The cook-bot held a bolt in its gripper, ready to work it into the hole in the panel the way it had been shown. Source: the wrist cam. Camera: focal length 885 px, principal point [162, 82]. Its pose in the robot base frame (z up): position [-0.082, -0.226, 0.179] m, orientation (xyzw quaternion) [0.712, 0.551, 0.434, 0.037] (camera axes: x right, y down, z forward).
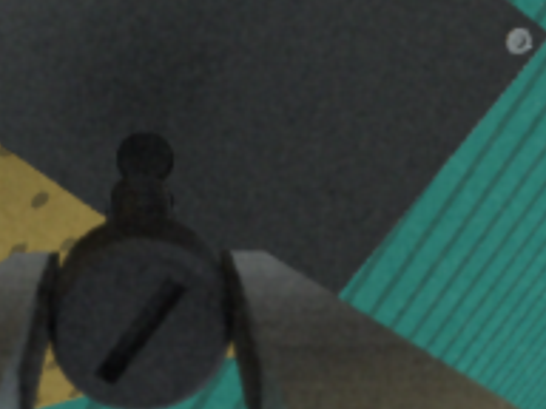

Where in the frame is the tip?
[140, 203]

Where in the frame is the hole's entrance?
[144, 159]

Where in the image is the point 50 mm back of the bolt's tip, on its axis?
[140, 329]

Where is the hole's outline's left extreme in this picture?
[115, 159]

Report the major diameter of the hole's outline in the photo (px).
58 px

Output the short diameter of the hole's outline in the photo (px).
56 px

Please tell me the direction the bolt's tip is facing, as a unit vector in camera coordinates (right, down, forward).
[-0.02, -0.17, 0.98]

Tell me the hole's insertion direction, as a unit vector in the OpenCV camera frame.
[-0.02, -0.17, 0.98]

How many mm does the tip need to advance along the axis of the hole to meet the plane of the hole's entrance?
Unclear from nearly end-on: about 16 to 36 mm. A look from the side would help.

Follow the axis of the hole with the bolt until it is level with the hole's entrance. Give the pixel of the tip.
[140, 158]

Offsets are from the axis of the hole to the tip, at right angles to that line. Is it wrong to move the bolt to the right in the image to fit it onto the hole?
No

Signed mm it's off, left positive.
1 mm

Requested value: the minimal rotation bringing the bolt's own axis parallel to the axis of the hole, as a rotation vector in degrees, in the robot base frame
[0, 0, 0]

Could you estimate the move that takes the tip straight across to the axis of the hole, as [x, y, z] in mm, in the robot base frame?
[0.2, 0.7, 0.6]

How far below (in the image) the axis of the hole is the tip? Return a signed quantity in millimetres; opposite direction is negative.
0
